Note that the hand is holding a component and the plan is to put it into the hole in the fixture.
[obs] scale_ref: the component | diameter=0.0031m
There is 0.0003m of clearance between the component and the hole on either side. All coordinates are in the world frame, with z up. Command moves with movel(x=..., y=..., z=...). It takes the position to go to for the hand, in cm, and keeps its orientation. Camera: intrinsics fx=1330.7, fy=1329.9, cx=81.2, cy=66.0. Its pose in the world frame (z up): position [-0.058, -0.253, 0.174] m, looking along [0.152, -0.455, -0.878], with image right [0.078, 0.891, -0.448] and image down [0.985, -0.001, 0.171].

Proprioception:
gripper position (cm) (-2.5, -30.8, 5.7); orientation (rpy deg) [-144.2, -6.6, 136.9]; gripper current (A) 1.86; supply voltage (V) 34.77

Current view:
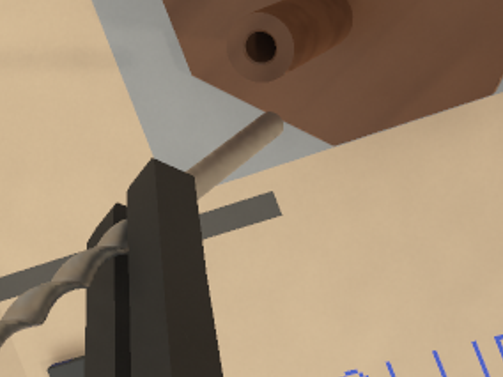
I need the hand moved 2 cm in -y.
movel(x=-2.5, y=-32.8, z=5.7)
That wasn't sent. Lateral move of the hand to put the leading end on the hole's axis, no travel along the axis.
movel(x=-3.4, y=-30.9, z=5.7)
